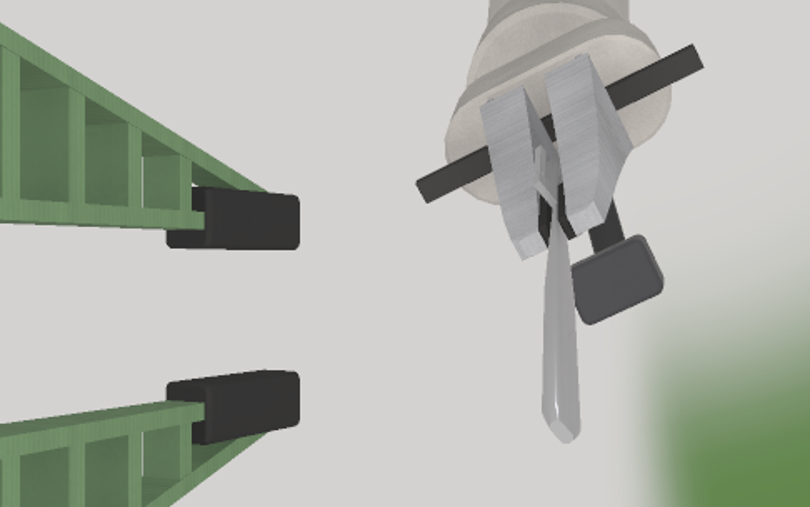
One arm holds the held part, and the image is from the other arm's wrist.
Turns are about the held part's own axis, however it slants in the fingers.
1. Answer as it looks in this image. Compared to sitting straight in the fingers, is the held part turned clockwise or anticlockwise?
anticlockwise
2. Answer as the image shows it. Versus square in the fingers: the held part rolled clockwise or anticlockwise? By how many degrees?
anticlockwise, 12°
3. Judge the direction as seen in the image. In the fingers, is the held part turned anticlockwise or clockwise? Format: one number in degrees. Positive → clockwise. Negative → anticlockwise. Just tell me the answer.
-12
